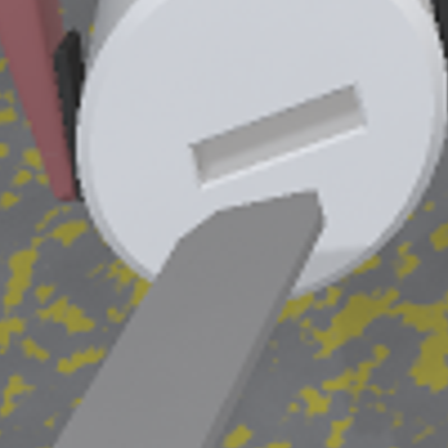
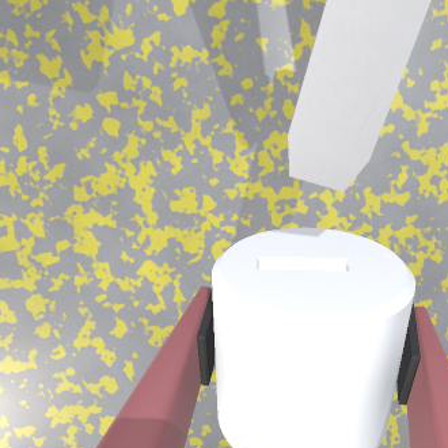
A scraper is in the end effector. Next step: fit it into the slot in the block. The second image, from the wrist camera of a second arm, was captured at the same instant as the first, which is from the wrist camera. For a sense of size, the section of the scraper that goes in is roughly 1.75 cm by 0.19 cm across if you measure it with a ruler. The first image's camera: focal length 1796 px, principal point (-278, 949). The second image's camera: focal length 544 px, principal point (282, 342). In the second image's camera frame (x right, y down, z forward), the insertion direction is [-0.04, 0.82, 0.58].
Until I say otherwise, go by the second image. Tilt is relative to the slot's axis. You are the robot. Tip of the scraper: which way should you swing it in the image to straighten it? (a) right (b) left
a
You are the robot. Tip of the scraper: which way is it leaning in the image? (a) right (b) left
b
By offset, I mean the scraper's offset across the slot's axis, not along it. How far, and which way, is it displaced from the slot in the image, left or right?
1.5 mm right
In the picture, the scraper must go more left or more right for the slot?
More left
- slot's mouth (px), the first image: (276, 138)
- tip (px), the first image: (266, 203)
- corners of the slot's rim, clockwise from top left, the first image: (191, 148), (354, 88), (363, 127), (201, 186)
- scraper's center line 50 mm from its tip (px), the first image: (152, 408)
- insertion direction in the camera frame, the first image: [0.20, -0.68, 0.70]
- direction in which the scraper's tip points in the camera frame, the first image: [0.42, -0.68, 0.59]
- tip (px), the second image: (316, 183)
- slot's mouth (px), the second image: (304, 263)
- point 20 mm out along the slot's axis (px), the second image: (309, 177)
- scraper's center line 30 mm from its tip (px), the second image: (369, 27)
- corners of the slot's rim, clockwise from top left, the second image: (259, 257), (347, 259), (350, 269), (259, 268)
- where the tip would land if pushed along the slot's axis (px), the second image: (310, 262)
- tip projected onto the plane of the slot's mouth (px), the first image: (264, 148)
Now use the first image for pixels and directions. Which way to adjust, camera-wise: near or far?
Near.
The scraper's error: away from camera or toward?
Away from the camera.
